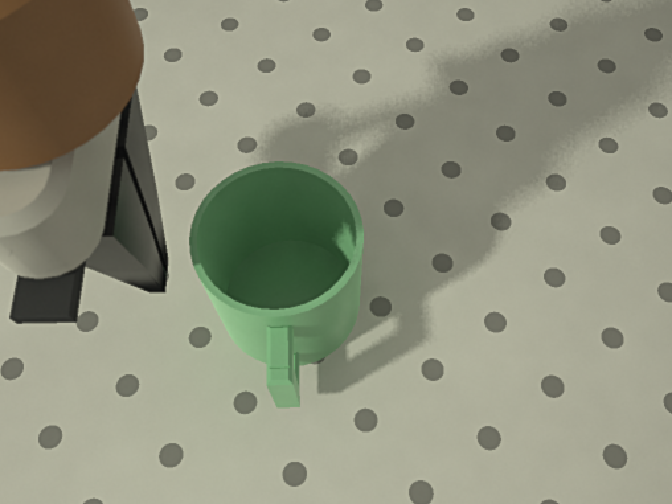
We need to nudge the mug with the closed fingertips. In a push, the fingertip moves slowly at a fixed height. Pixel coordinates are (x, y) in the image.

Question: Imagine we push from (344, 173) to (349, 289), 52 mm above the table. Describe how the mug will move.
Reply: It slides, and turns clockwise by about 40° (seen from above).

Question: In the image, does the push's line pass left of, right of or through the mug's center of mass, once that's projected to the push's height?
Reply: Right of it

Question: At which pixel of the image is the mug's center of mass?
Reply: (285, 286)
